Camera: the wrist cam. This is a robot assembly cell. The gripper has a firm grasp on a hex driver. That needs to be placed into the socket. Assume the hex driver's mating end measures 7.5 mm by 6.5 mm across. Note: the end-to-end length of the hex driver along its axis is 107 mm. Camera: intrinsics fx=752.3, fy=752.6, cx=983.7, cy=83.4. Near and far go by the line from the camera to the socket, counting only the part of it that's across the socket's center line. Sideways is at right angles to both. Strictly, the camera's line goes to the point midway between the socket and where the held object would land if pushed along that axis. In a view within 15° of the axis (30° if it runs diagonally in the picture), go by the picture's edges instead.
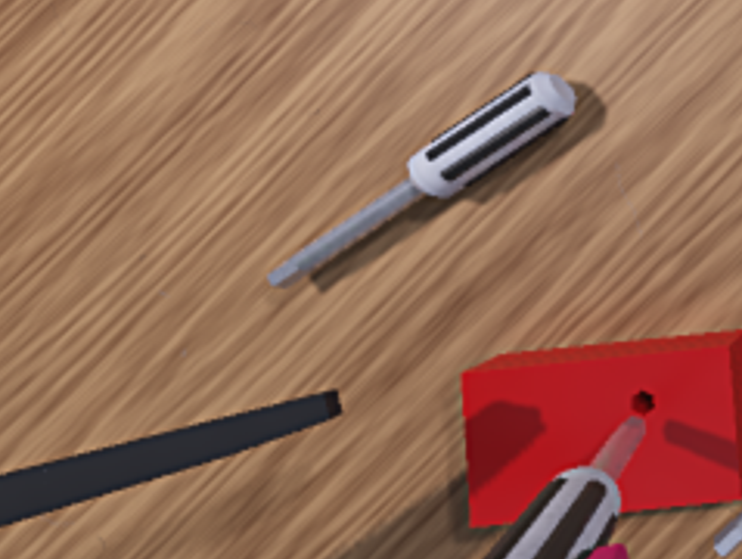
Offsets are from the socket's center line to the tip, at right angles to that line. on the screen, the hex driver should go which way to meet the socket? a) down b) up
b
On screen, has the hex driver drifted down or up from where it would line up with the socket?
Down
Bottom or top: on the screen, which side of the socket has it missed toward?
bottom
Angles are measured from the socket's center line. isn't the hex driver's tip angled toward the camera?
no
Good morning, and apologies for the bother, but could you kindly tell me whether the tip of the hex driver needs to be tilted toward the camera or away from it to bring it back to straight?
Toward
